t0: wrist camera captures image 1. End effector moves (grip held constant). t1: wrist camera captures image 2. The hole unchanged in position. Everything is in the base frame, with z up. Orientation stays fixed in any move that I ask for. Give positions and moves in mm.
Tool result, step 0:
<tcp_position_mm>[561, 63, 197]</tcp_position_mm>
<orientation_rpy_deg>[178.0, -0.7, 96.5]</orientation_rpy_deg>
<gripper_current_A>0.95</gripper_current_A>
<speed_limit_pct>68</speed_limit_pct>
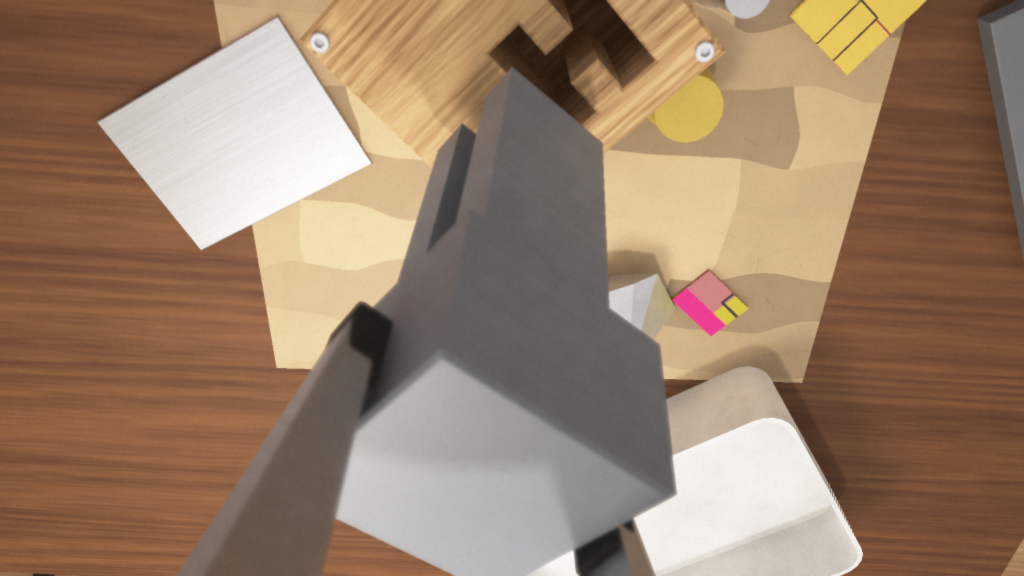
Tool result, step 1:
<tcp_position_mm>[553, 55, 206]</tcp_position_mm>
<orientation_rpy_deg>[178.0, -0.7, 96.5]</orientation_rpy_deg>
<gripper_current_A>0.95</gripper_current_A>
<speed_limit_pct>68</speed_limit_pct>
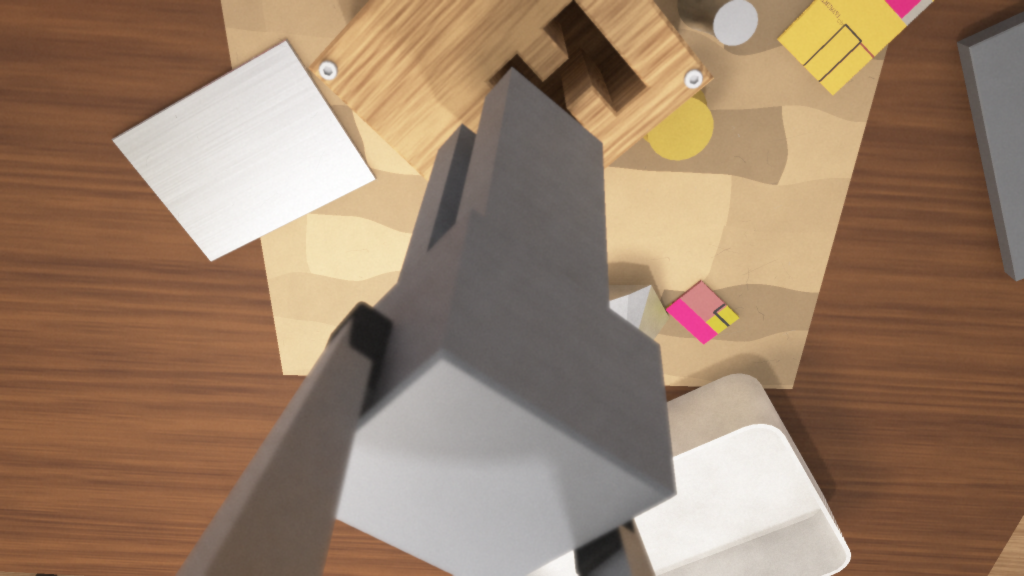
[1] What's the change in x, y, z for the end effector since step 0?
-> [-8, -8, 9]
